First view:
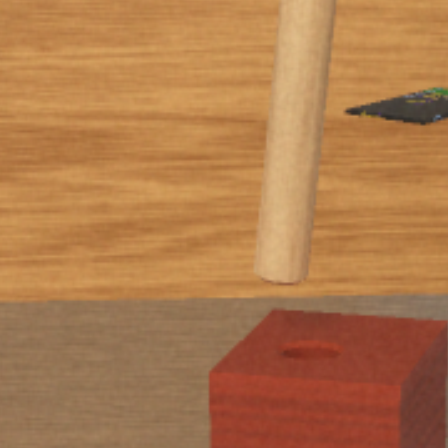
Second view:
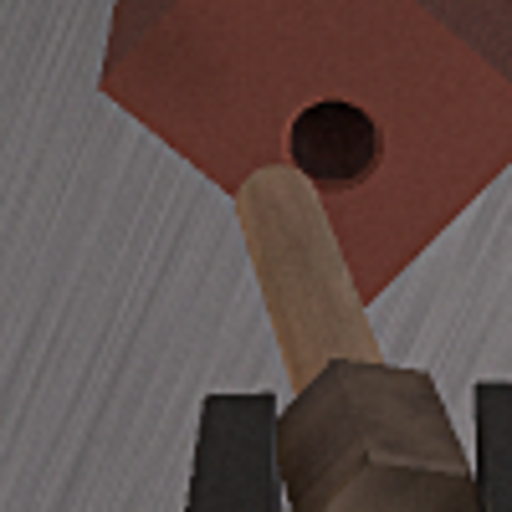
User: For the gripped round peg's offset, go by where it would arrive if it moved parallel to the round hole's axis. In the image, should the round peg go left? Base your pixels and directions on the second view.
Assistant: No
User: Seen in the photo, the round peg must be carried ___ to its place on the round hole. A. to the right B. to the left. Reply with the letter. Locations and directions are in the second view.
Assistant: A
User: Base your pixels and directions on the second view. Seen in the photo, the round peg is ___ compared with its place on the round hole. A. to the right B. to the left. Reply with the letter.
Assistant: B
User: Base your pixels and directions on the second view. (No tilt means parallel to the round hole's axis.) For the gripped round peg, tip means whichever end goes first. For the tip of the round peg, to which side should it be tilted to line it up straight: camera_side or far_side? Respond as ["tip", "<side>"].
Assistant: ["tip", "camera_side"]
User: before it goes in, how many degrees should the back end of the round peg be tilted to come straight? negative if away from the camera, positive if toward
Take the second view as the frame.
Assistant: -2°
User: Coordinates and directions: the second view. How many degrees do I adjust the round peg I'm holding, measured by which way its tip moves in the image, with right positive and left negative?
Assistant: 8°
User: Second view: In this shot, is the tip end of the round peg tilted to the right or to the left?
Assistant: It's tilted to the left.
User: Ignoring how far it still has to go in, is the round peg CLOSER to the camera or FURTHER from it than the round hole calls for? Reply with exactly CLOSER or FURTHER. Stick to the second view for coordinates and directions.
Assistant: FURTHER
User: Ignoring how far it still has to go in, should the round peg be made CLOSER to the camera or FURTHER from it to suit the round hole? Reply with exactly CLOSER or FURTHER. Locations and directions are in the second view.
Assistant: CLOSER
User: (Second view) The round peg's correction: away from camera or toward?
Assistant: Toward the camera.
